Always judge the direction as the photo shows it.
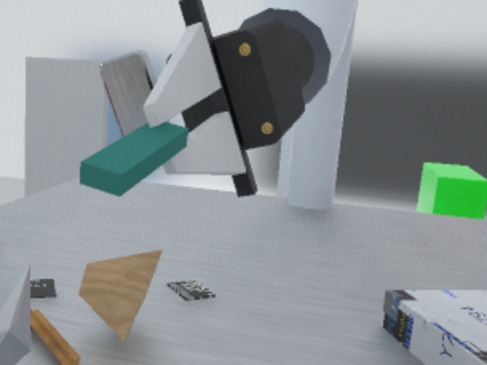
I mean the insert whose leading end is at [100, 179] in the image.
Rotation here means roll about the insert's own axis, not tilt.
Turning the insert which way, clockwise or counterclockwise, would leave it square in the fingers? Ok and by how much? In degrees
Counterclockwise, 27°
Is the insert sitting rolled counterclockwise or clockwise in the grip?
Clockwise
